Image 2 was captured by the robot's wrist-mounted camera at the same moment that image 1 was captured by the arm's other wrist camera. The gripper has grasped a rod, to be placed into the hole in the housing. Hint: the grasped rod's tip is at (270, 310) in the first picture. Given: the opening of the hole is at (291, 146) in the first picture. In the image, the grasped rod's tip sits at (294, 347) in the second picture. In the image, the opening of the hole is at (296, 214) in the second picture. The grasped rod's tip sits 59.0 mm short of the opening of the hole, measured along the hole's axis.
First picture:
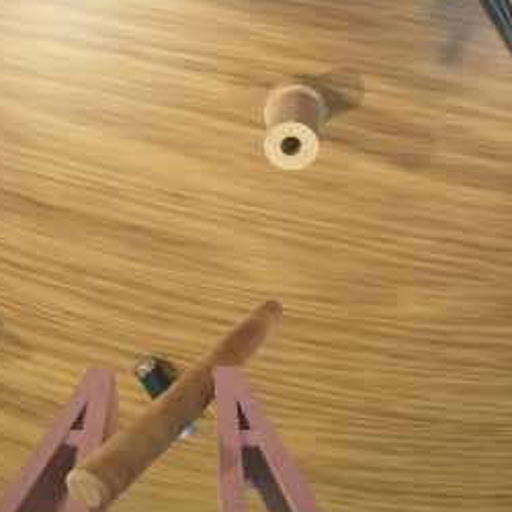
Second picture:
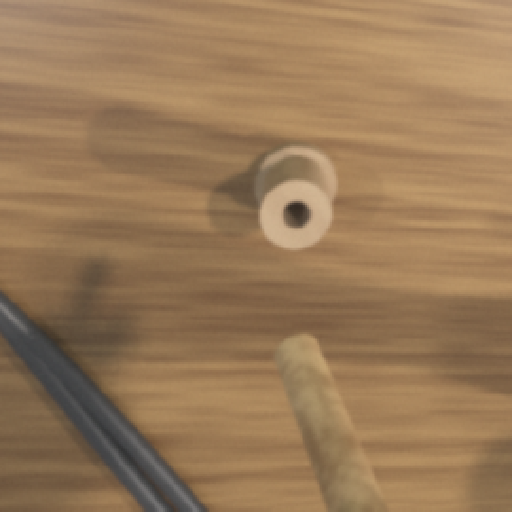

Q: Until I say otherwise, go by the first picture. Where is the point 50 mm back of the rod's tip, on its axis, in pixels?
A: (111, 469)
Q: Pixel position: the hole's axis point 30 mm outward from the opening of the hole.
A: (283, 210)
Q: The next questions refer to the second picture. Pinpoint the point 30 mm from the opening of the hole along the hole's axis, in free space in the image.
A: (296, 273)
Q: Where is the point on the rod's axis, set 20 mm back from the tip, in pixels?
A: (348, 485)
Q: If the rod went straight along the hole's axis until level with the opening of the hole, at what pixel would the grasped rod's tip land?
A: (294, 204)
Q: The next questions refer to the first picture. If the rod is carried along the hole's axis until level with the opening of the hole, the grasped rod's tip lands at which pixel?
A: (291, 154)
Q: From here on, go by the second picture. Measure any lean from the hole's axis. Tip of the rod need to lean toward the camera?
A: No
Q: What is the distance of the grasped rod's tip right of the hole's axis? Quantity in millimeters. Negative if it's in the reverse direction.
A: -0.3
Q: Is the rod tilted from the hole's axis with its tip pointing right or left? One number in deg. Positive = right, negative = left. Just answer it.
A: -15.6
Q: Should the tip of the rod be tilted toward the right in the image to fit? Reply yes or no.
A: yes
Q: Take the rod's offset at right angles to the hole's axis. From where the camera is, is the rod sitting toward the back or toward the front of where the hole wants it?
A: front
